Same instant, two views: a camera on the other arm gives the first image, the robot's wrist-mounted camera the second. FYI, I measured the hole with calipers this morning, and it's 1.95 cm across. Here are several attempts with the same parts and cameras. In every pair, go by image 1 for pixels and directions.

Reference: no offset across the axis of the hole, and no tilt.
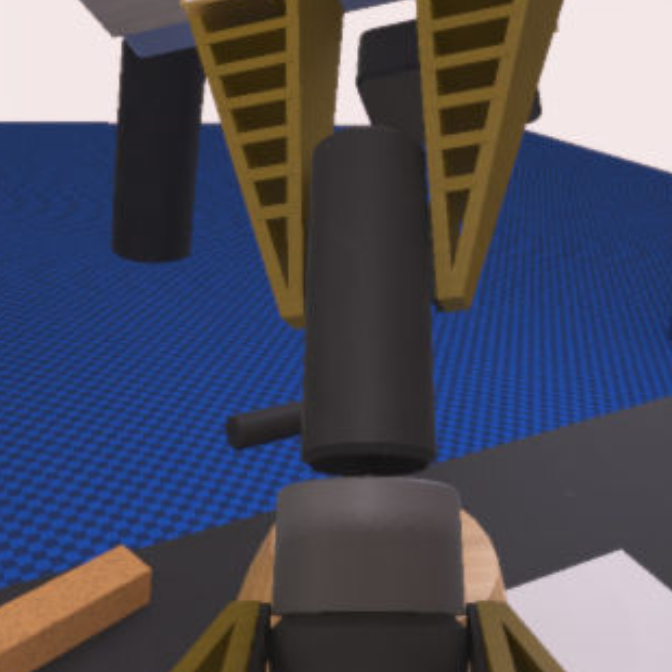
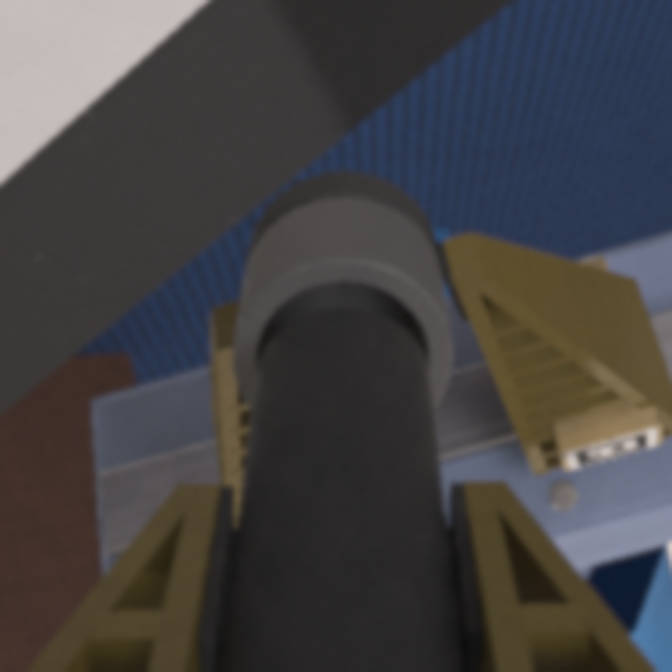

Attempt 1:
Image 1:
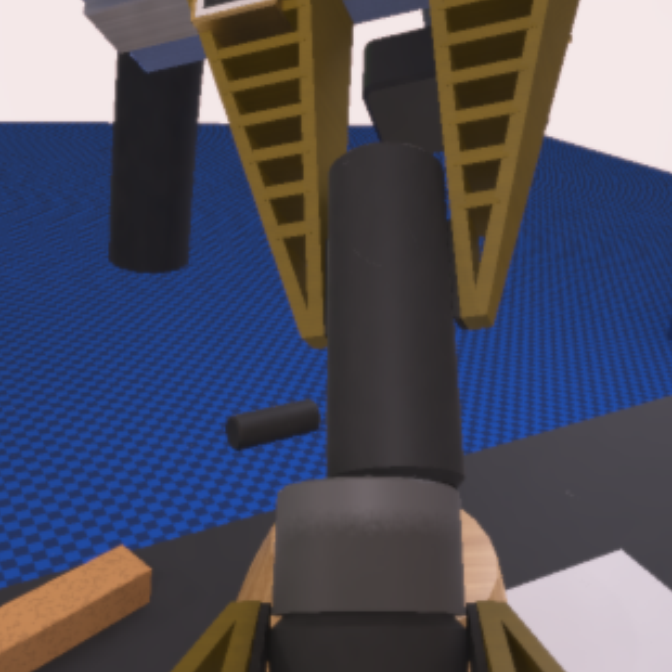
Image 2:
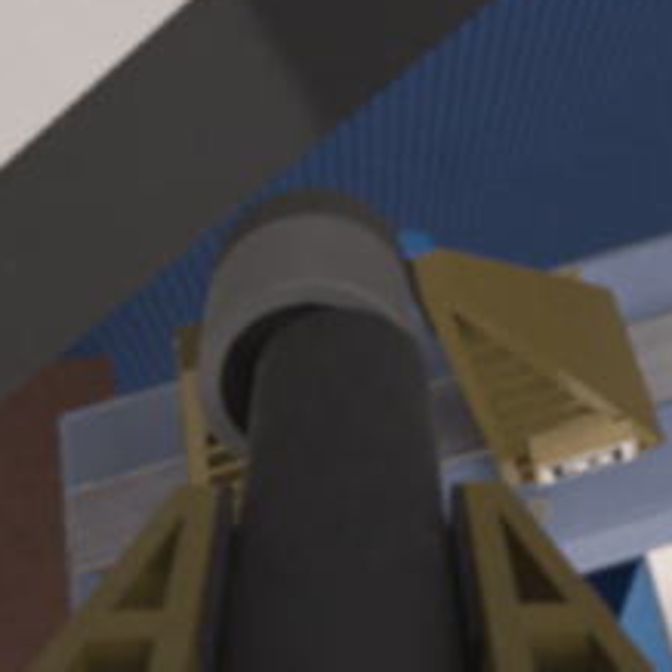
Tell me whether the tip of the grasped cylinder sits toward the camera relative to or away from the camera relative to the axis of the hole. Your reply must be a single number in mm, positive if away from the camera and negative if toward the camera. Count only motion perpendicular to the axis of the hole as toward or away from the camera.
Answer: -0.5
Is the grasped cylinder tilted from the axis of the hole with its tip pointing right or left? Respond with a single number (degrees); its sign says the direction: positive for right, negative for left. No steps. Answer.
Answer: 1.0
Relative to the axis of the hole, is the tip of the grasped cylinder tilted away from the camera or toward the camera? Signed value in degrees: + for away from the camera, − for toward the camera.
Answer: -0.3
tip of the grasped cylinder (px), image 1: [395, 490]

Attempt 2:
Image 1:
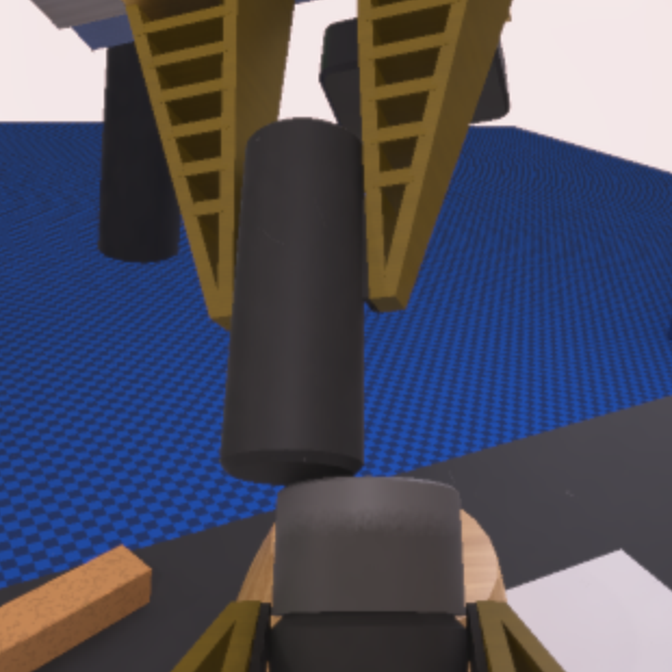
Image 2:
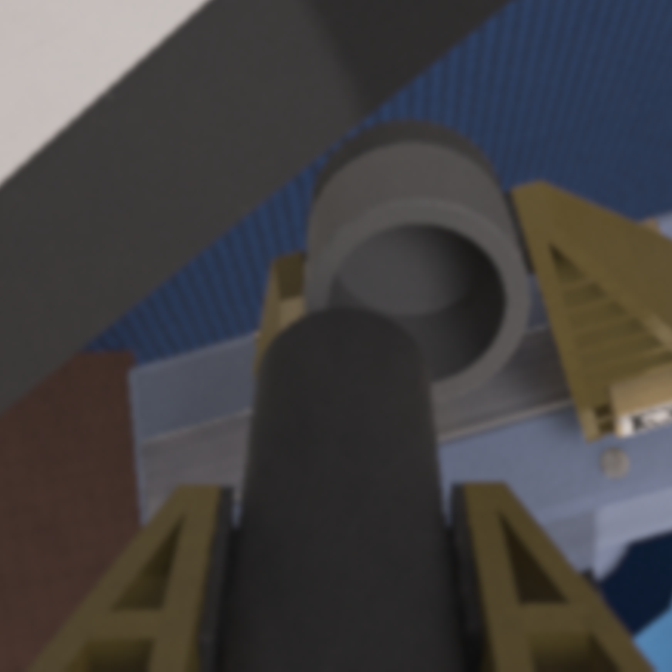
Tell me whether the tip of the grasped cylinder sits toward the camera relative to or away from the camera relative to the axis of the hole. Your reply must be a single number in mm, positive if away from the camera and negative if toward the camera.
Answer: -4.7
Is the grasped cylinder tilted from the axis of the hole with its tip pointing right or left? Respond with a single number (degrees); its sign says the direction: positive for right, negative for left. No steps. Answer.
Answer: 0.0
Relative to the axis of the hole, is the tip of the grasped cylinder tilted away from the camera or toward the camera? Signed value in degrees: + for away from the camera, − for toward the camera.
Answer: 0.0
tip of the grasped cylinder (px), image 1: [291, 474]

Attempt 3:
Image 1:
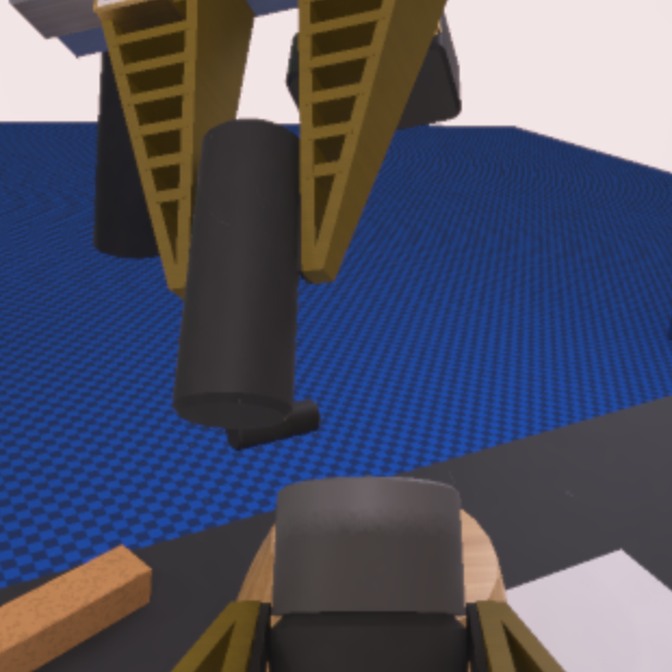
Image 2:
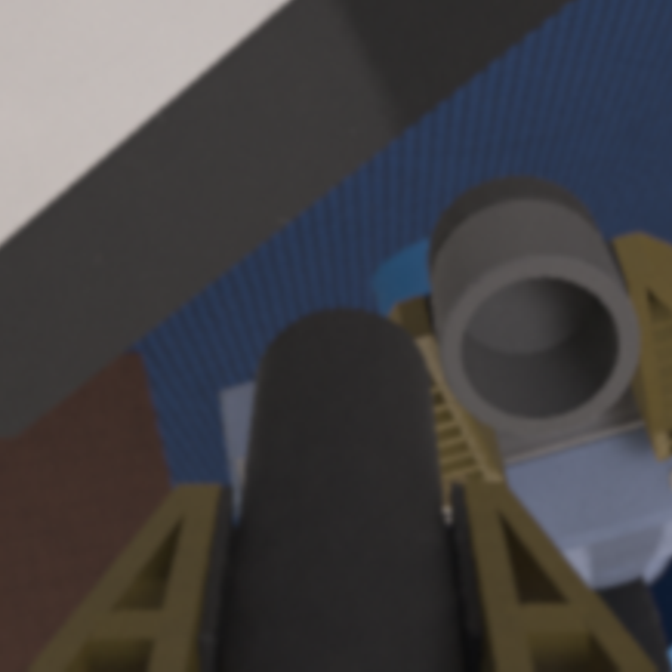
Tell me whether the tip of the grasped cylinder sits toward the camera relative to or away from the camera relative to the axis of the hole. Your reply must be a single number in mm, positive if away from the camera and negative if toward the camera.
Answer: 14.1
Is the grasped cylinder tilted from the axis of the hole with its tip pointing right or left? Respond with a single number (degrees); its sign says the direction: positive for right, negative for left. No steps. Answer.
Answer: 0.0
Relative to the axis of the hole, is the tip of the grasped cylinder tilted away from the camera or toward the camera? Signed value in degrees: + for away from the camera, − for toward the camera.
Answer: 0.0
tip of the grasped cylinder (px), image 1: [232, 416]

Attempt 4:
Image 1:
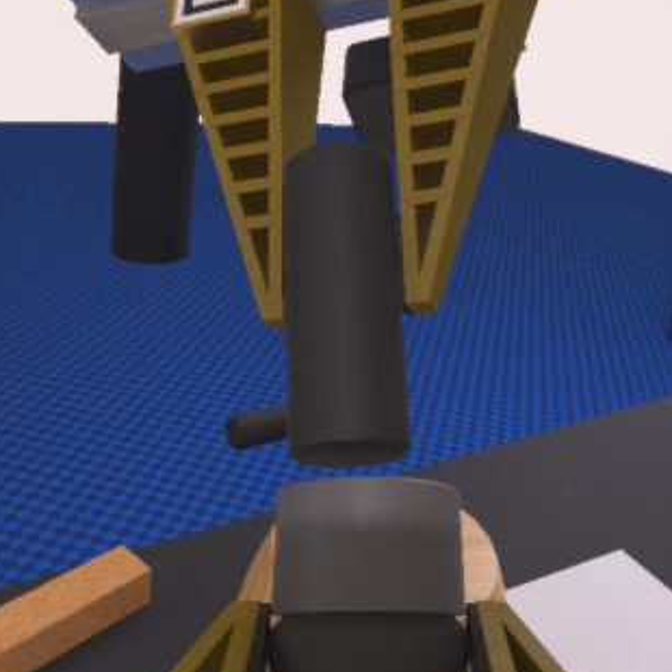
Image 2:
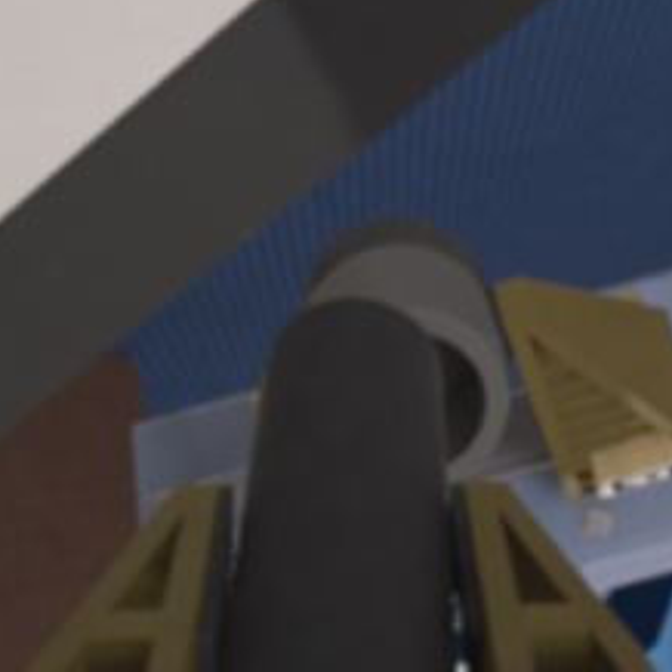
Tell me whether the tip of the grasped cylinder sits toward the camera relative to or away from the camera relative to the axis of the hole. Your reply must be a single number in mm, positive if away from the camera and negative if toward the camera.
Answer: 11.0
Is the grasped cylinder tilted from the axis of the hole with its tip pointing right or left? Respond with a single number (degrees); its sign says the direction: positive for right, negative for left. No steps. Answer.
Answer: 3.1
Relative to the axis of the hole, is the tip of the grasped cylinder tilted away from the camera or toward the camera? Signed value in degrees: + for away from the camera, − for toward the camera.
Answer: 2.7
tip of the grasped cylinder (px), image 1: [350, 459]
